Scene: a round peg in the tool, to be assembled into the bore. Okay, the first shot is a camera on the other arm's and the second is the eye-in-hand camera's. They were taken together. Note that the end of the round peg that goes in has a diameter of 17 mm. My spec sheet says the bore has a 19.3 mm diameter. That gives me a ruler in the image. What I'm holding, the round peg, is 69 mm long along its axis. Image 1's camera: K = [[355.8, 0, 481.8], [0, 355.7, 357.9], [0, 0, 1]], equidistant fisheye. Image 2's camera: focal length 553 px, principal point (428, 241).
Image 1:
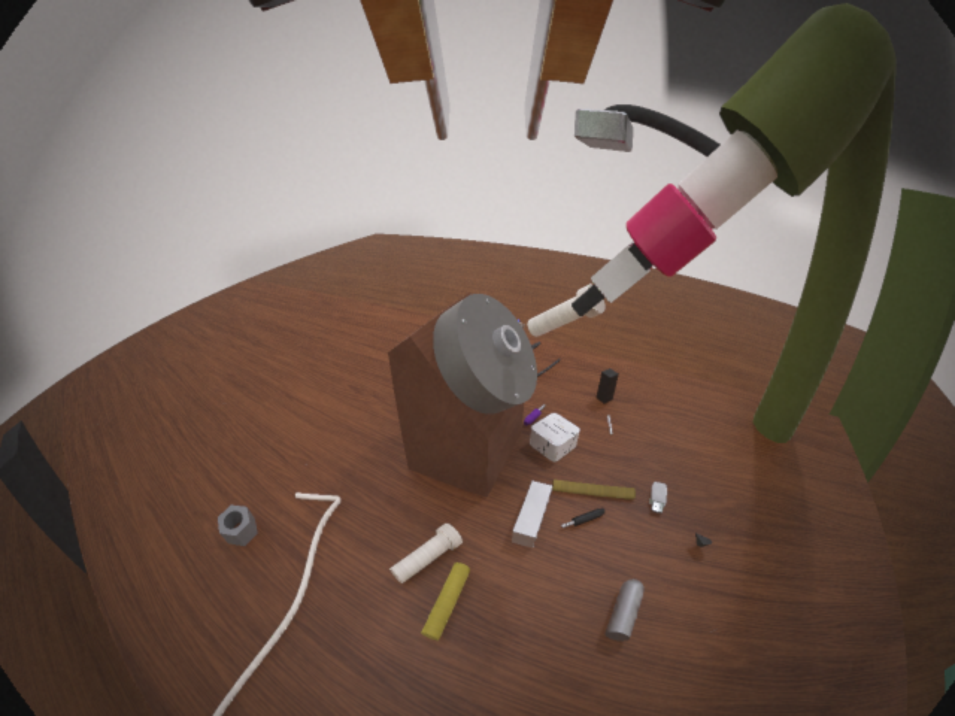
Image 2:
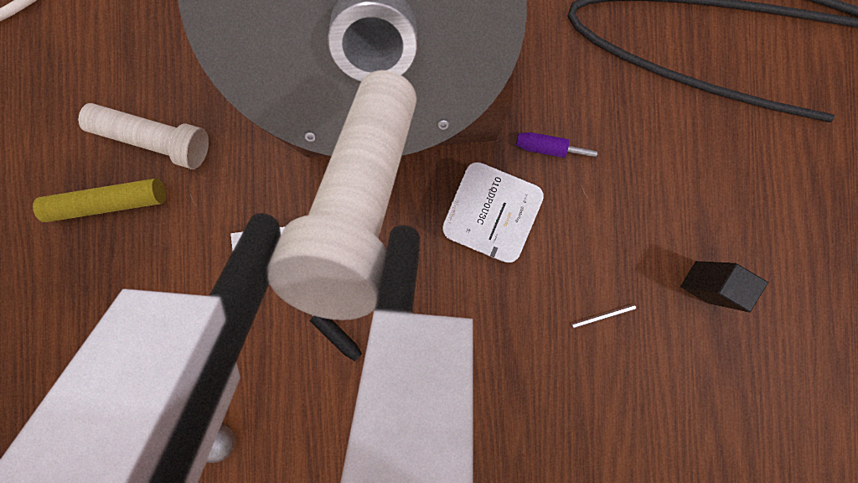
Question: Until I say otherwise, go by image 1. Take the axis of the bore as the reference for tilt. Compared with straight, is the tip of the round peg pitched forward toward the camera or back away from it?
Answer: The tip is pitched back away from the camera.
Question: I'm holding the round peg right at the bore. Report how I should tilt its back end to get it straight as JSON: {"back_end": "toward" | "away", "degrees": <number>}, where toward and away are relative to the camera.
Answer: {"back_end": "away", "degrees": 11}
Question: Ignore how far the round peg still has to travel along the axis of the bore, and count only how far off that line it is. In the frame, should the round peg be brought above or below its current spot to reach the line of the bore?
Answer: Above
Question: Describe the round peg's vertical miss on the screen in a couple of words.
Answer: Too far down
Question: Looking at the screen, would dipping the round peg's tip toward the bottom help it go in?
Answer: Yes
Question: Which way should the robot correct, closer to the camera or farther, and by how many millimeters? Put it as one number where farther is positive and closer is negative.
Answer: -5 mm
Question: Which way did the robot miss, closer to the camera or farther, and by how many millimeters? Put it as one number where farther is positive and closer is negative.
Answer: +5 mm
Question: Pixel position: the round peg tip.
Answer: (534, 327)
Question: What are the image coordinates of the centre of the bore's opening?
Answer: (511, 338)
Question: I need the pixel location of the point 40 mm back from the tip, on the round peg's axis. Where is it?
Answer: (568, 311)
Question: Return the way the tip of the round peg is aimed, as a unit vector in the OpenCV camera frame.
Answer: [-0.62, 0.29, 0.73]
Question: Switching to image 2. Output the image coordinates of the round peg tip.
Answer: (387, 95)
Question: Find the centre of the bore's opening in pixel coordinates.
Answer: (372, 46)
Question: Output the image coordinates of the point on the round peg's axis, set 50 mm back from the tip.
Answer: (344, 224)
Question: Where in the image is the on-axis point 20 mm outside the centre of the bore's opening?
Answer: (371, 83)
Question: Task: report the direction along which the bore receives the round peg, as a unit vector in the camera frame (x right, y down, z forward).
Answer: [-0.04, -0.77, 0.63]
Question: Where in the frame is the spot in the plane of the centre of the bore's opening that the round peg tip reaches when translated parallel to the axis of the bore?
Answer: (388, 51)
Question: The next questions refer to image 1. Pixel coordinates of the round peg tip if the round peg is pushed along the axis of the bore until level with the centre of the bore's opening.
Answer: (514, 338)
